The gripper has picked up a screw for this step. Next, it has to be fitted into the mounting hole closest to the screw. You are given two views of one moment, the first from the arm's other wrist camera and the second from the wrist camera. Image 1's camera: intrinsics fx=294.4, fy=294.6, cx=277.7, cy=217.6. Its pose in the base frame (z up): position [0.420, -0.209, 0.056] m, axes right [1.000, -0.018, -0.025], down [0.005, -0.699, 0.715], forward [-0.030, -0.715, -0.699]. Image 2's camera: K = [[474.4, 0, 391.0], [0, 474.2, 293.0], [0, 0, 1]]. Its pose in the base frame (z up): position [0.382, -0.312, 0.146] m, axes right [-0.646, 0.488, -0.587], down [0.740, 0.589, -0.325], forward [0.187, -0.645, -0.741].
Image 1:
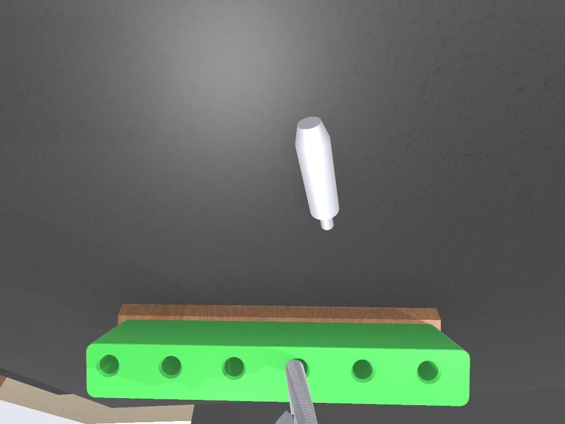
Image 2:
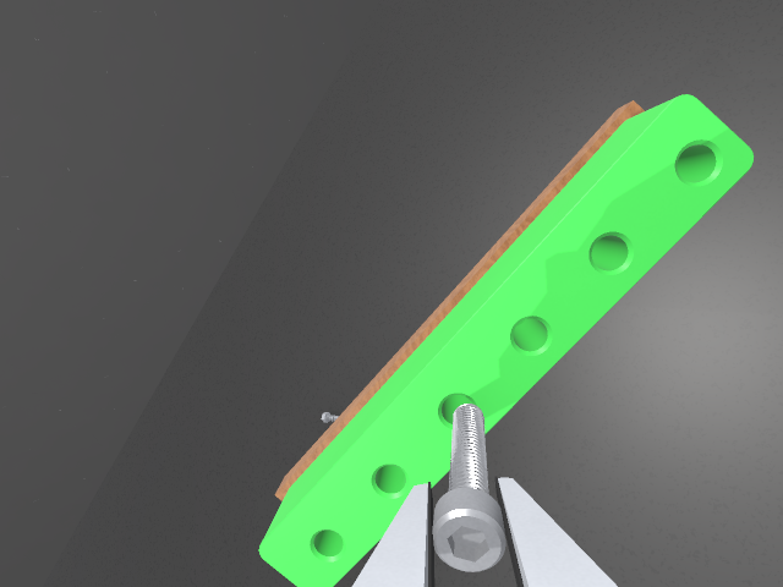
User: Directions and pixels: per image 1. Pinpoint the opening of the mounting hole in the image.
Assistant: (298,369)
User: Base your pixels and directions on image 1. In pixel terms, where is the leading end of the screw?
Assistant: (294,368)
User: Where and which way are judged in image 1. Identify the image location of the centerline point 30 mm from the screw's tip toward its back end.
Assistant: (301,407)
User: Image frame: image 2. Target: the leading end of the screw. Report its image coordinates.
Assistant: (468,416)
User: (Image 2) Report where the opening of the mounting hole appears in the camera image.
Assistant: (457,411)
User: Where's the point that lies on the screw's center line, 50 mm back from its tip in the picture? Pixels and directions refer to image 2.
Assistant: (468,521)
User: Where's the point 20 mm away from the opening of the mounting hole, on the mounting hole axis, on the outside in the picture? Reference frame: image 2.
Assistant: (461,440)
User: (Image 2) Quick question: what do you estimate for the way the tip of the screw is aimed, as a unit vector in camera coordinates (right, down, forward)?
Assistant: [0.16, -0.22, 0.96]
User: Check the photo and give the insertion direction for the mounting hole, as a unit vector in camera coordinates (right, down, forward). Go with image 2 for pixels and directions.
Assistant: [0.08, -0.18, 0.98]
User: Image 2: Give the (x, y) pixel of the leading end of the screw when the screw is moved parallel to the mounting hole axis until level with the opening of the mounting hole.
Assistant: (467,412)
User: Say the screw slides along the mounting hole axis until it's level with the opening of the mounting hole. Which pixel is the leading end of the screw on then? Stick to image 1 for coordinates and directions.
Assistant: (294,364)
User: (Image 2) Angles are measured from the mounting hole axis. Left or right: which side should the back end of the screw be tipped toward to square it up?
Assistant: Right
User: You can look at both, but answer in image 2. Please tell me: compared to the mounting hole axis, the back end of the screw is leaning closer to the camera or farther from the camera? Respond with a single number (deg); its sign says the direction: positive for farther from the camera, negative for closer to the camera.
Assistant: 2
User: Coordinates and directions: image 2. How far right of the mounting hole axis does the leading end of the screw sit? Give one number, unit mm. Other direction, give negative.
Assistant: 3.2
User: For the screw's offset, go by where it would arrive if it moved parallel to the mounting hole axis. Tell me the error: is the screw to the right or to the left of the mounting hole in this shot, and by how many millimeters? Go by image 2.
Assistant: To the right, 3.2 millimeters
